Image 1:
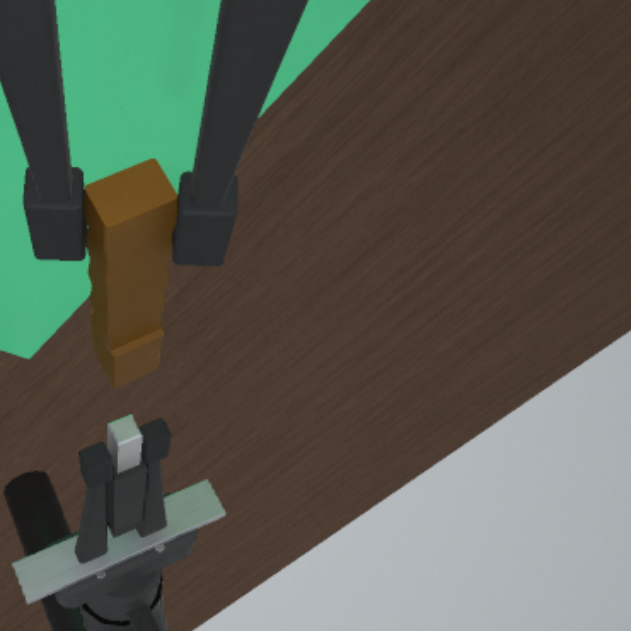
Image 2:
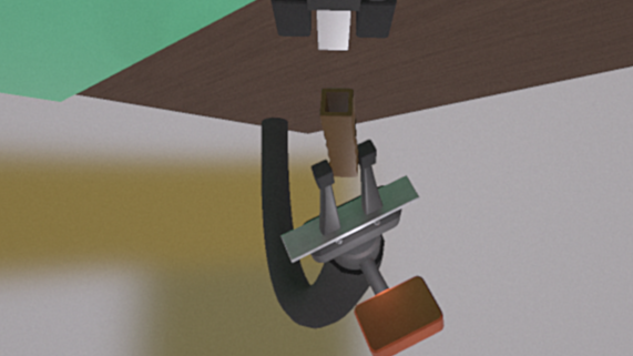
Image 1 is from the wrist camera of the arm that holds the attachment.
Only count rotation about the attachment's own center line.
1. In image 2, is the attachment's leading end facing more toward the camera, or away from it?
toward
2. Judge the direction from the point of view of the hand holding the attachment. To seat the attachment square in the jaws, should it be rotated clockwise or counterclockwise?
clockwise
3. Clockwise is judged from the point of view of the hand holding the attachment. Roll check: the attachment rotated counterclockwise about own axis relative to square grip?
yes
